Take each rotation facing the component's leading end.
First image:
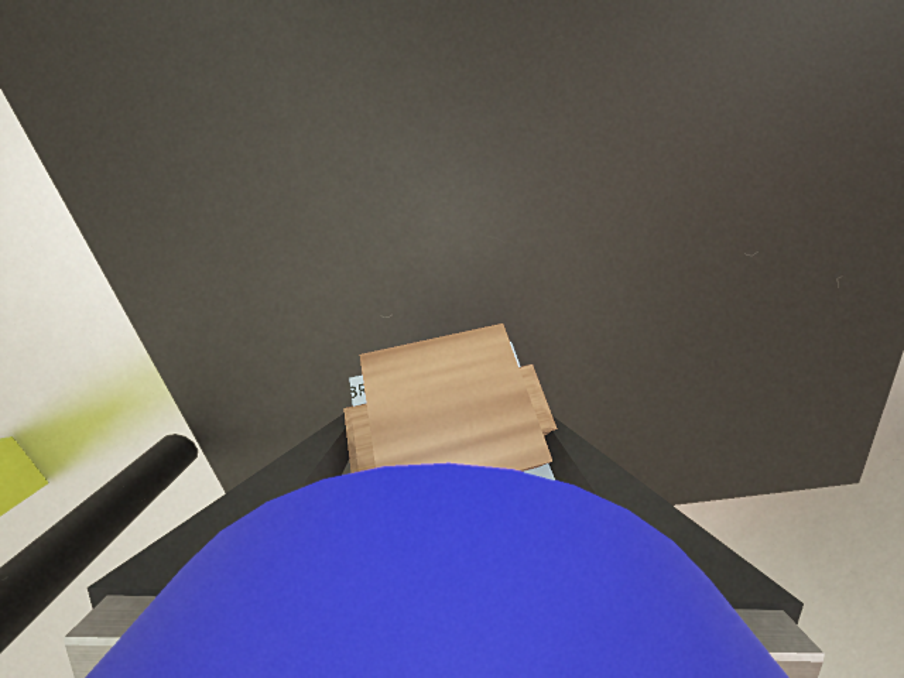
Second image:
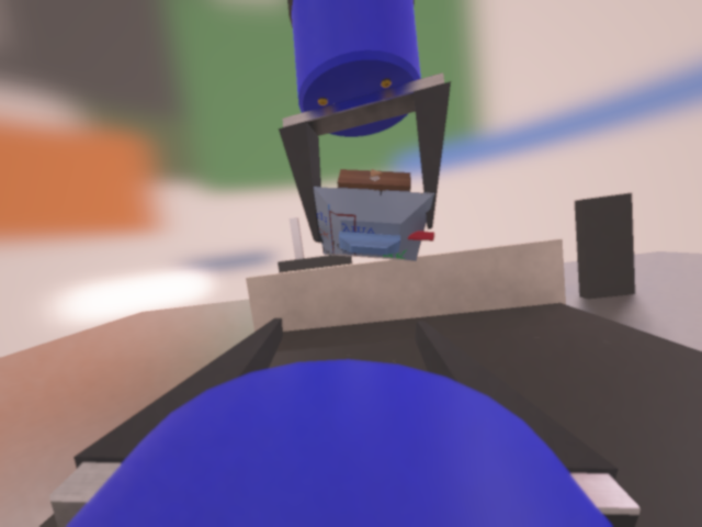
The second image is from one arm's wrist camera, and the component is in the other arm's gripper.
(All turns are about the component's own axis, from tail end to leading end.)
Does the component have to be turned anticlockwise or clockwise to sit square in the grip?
anticlockwise
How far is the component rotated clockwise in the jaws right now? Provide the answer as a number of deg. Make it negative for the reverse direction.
15.2
